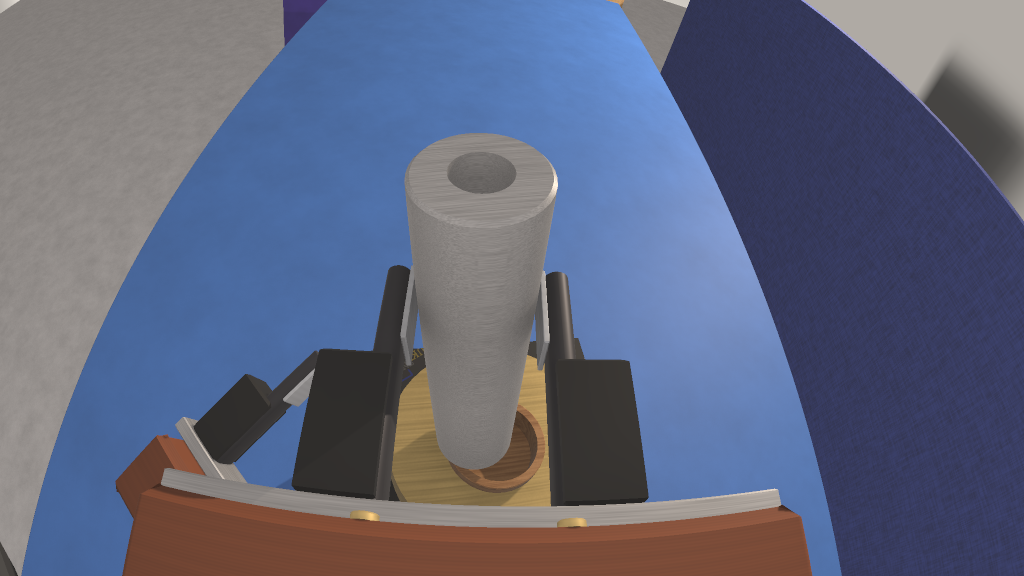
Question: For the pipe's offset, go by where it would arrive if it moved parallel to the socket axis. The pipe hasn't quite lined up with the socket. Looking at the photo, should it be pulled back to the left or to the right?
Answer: It should be pulled back to the right.
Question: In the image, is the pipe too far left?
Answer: Yes
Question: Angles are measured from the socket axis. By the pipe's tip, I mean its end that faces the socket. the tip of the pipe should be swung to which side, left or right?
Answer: left
